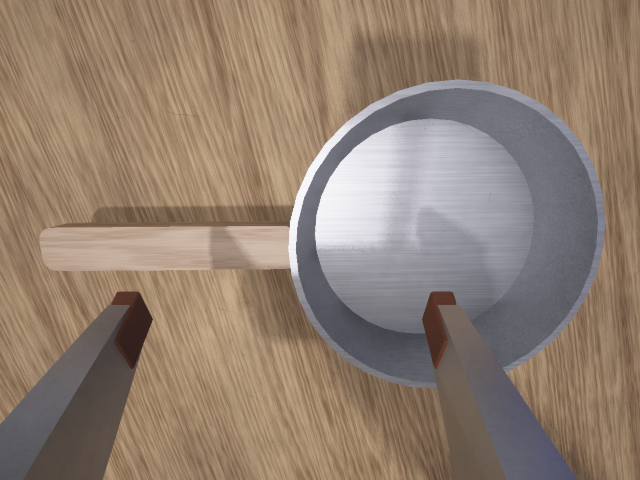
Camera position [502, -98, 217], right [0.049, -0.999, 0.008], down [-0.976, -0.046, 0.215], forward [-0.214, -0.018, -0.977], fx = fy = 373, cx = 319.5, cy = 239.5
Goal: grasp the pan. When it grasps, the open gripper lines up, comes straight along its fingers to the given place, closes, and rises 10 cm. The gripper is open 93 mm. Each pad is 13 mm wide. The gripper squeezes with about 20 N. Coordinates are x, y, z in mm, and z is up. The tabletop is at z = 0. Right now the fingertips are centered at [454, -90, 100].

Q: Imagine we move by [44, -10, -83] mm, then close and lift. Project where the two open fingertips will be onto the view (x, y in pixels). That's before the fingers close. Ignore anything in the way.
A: [231, 166] and [408, 167]

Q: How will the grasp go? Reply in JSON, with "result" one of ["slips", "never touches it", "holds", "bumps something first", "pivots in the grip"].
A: {"result": "pivots in the grip"}

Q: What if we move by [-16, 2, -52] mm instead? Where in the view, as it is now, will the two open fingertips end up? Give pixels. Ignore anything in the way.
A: [192, 295] and [386, 295]

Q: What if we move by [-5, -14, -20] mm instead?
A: [208, 300] and [446, 300]

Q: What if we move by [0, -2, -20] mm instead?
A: [176, 286] and [416, 286]

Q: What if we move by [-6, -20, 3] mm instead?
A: [205, 328] and [486, 328]

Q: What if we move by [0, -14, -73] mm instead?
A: [235, 252] and [412, 253]

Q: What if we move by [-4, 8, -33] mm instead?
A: [164, 284] and [384, 284]

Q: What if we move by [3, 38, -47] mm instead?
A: [108, 255] and [313, 255]

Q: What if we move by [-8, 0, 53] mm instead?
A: [31, 445] and [495, 444]
